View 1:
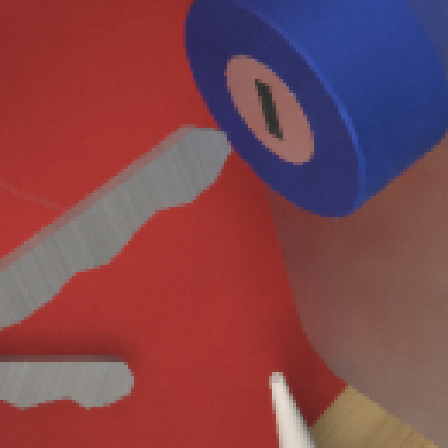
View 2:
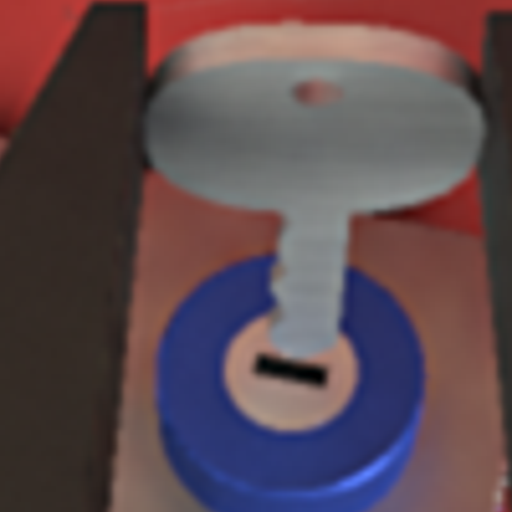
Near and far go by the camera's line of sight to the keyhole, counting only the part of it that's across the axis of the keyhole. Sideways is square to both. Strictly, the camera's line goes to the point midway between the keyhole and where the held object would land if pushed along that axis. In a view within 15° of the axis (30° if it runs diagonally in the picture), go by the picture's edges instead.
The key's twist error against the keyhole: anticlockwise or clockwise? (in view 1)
The twist error is anticlockwise.
